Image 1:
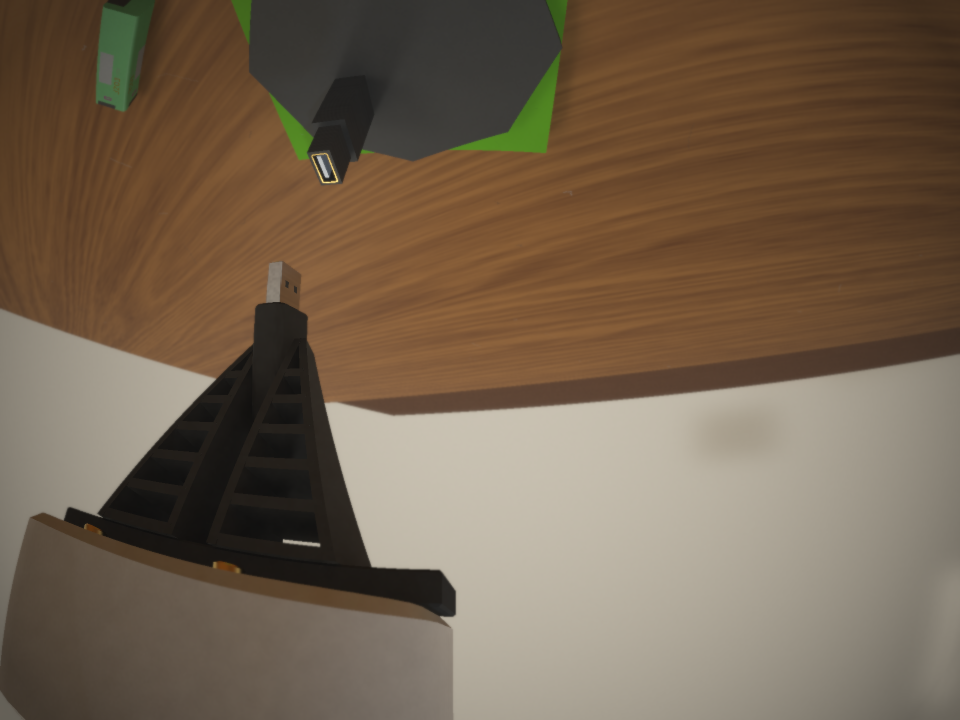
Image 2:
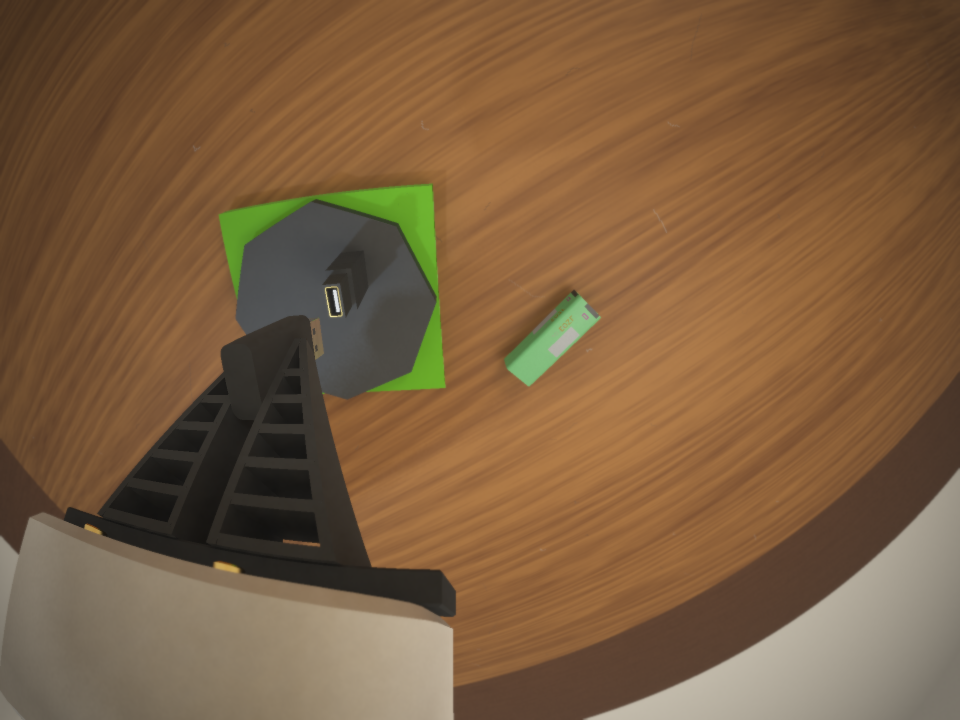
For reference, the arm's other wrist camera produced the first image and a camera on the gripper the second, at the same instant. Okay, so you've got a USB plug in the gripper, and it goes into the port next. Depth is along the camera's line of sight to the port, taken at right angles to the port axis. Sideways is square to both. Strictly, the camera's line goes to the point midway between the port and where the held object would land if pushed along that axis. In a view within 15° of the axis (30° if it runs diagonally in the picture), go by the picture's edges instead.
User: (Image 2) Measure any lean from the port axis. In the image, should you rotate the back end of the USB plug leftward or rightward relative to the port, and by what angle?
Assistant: Rightward, 4°

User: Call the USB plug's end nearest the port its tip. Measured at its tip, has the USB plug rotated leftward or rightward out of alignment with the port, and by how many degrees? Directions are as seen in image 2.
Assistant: Rightward, 4°

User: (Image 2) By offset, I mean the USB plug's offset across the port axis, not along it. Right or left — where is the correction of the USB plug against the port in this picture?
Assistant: Left

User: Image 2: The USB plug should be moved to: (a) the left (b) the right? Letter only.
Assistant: a

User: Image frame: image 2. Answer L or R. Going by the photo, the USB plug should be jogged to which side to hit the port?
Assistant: L

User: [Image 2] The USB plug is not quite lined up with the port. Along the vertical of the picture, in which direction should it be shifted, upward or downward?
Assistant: Downward

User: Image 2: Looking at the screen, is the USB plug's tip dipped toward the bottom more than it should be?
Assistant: Yes
